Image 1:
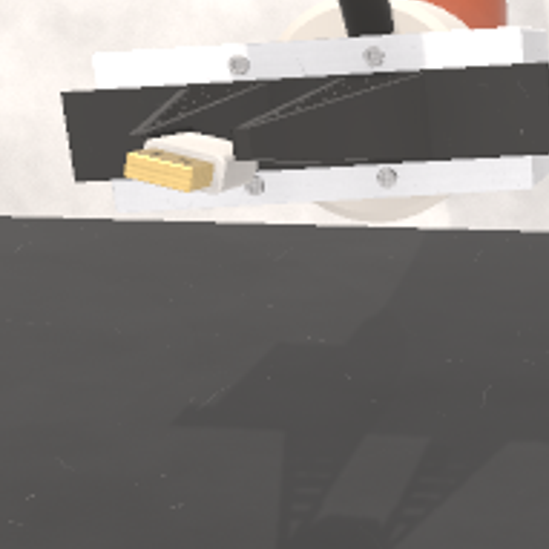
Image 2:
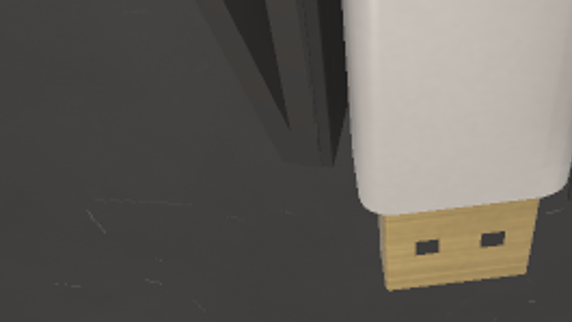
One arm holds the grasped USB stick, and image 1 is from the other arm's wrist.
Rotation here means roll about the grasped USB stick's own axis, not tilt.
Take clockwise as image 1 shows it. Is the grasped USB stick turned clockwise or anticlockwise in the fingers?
Clockwise
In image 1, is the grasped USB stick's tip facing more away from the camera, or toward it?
Toward
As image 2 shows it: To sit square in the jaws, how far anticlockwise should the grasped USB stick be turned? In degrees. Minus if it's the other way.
-17
